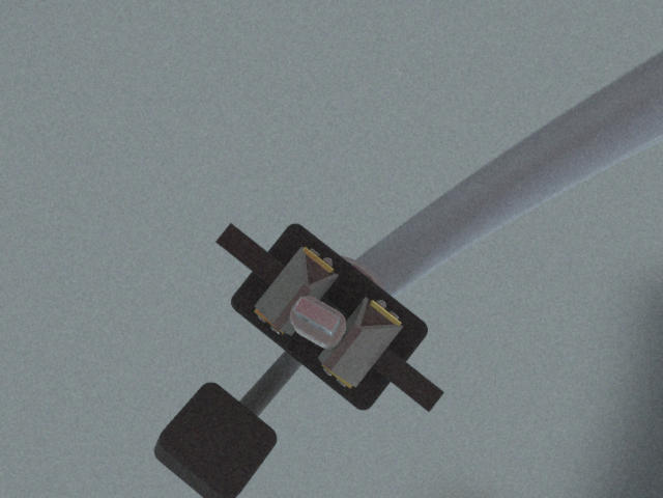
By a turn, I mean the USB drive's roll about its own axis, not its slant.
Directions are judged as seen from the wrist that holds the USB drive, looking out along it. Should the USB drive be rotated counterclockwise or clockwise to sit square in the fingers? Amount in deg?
9 deg counterclockwise

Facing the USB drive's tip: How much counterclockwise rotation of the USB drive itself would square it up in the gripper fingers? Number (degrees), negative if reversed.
-9
